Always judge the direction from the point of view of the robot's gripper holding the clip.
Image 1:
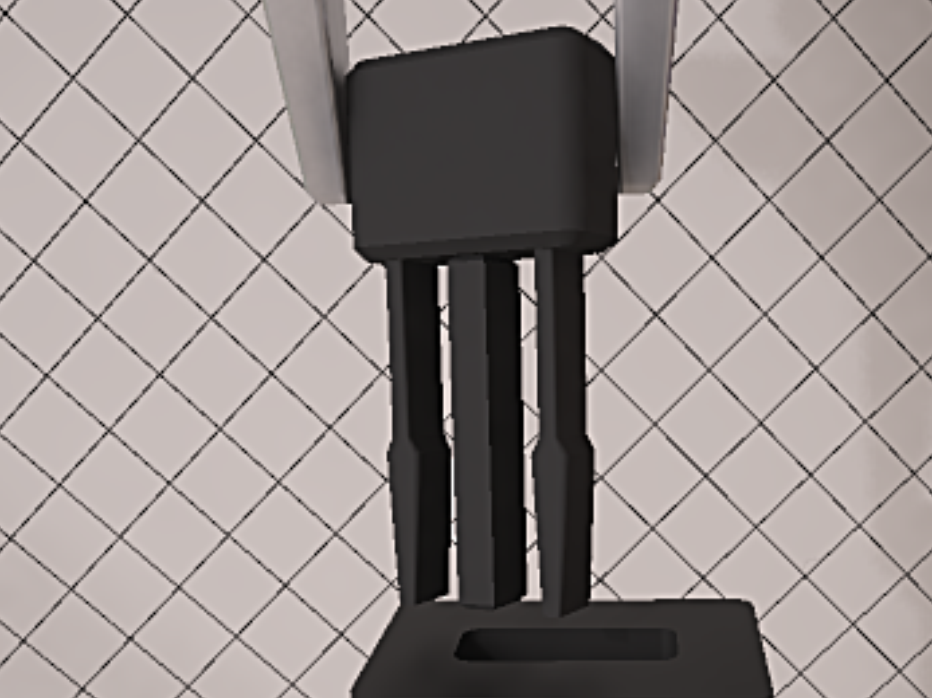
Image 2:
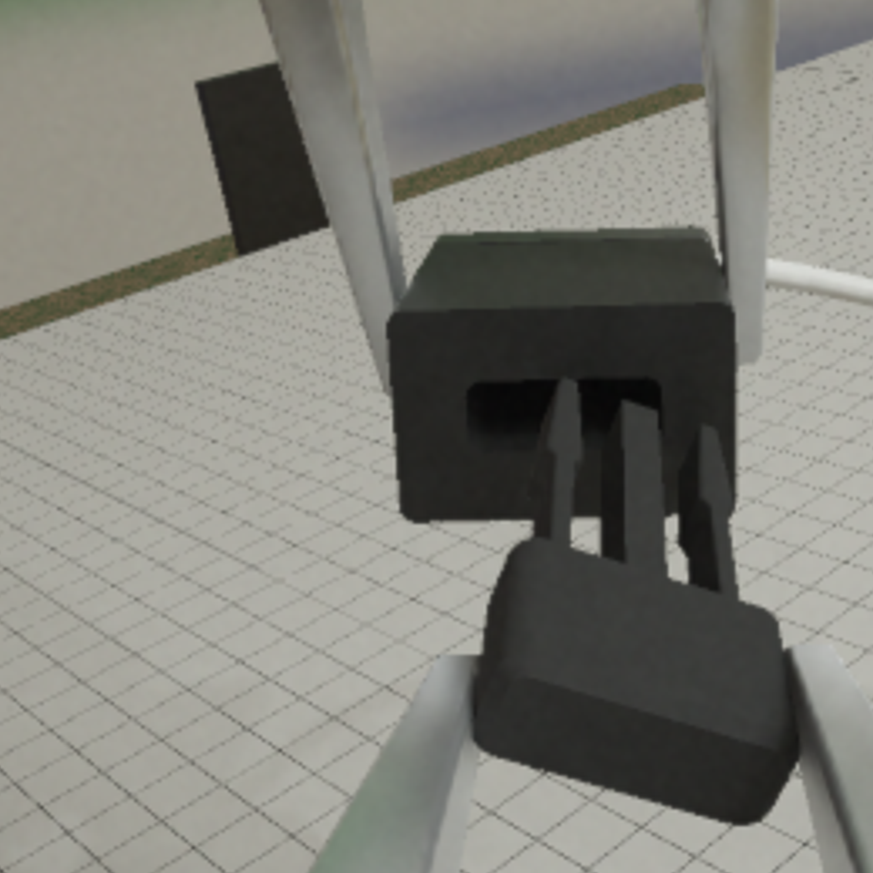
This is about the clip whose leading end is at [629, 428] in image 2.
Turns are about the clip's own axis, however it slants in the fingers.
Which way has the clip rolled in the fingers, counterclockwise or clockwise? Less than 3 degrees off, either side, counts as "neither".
Clockwise
